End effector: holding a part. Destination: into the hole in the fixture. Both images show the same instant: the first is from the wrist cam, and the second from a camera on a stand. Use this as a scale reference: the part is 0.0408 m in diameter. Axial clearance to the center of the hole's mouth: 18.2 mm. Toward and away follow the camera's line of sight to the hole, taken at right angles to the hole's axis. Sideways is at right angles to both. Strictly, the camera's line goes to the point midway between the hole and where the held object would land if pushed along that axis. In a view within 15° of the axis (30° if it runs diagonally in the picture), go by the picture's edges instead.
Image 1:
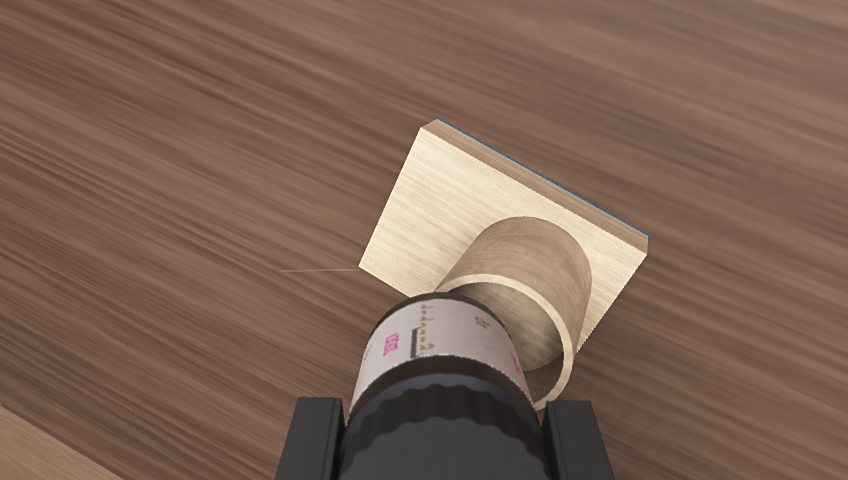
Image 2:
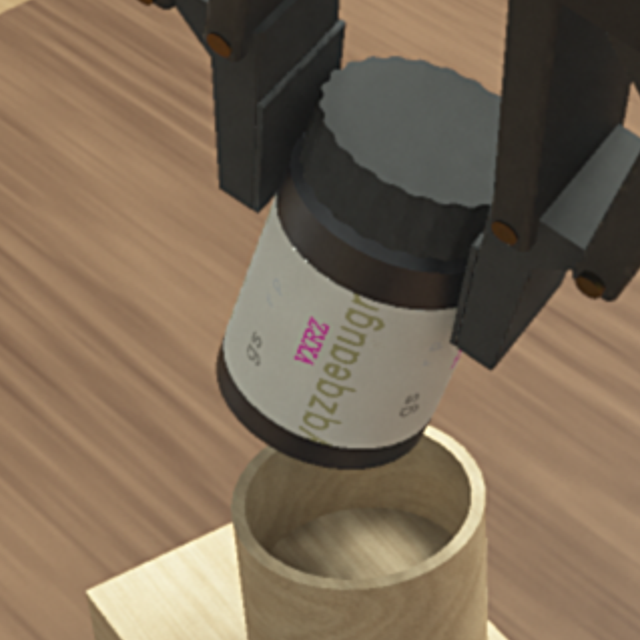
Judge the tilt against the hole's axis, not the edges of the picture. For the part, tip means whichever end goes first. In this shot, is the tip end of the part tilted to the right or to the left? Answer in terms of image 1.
It's tilted to the left.

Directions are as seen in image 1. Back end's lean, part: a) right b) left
a

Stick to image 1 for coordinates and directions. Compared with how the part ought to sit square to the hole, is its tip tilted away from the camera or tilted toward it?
Away from the camera

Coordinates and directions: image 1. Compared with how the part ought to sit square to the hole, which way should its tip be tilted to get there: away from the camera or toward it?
Toward it
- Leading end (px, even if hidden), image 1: (439,361)
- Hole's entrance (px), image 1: (490,348)
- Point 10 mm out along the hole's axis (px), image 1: (482,365)
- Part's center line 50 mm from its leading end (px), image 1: (443,468)
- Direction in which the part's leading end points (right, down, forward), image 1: [0.01, -0.23, 0.97]
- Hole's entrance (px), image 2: (358,497)
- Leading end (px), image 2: (320,394)
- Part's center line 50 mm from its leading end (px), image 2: (404,194)
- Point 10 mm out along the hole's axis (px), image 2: (355,458)
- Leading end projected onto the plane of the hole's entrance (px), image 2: (327,467)
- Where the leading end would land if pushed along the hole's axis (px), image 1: (459,330)
